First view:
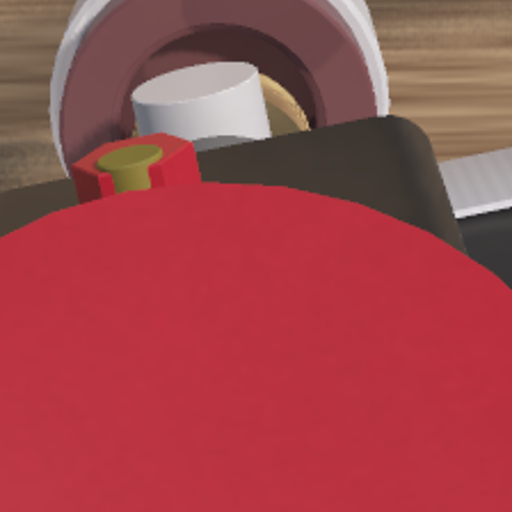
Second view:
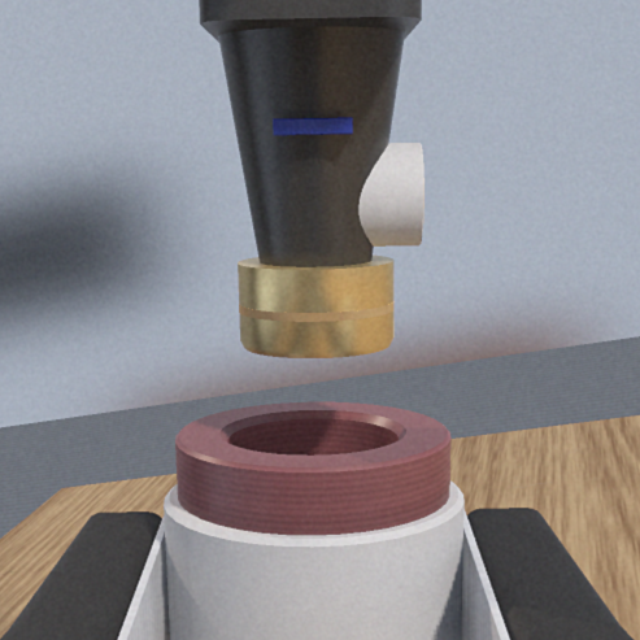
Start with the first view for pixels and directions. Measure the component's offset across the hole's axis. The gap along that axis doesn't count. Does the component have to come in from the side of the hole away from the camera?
No
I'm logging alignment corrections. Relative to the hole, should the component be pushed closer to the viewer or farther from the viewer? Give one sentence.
It should be pushed farther from the viewer.
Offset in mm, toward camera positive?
0.6 mm
